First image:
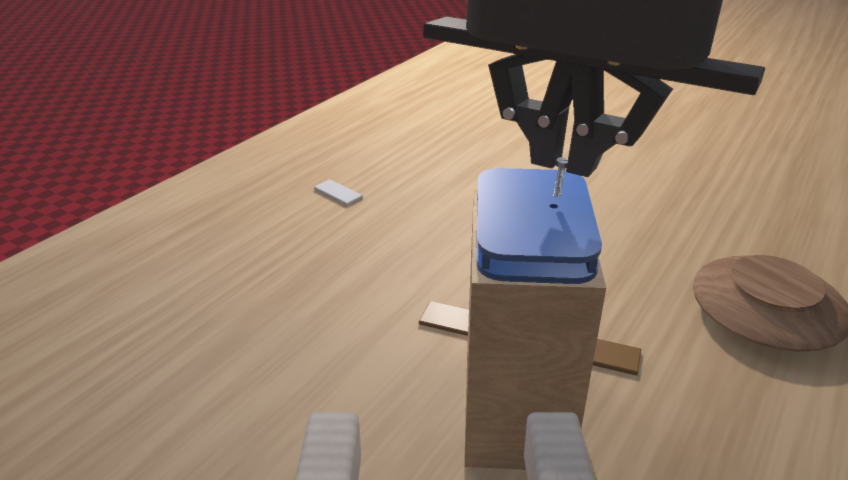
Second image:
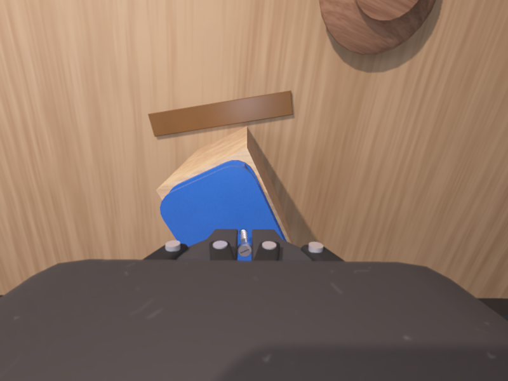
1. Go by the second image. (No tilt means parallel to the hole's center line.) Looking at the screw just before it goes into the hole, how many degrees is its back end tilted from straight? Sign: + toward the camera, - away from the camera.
+4°

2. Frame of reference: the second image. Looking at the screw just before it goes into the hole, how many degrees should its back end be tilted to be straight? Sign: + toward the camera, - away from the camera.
-4°

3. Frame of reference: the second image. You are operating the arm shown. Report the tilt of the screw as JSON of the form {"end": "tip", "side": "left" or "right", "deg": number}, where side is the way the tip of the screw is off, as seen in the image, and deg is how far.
{"end": "tip", "side": "left", "deg": 2}

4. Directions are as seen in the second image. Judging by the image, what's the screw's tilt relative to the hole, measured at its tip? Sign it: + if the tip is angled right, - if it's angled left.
-2°

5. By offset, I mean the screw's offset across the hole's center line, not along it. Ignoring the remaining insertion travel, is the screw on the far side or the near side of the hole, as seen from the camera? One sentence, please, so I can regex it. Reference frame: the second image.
It is on the near side.

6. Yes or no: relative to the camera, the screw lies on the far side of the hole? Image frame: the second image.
No
